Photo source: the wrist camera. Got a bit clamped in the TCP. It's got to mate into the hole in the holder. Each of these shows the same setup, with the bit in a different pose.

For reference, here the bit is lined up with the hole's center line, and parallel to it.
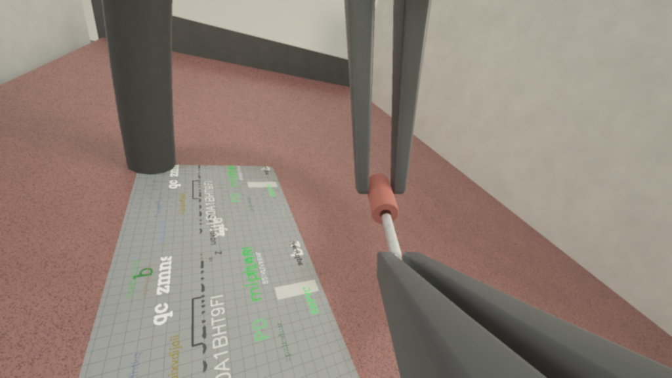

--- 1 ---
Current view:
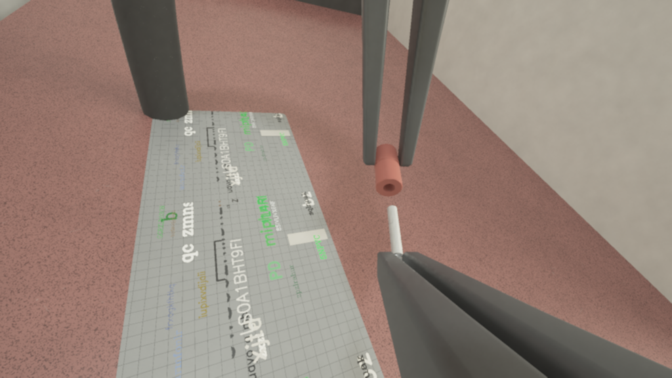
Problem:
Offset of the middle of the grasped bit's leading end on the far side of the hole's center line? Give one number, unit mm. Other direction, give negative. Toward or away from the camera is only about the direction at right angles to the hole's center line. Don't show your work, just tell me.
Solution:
0
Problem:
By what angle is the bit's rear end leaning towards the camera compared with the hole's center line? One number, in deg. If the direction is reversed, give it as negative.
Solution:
0
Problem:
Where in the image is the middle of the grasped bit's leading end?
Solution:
(391, 207)
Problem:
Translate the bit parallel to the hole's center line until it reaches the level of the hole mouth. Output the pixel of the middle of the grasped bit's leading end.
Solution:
(389, 187)
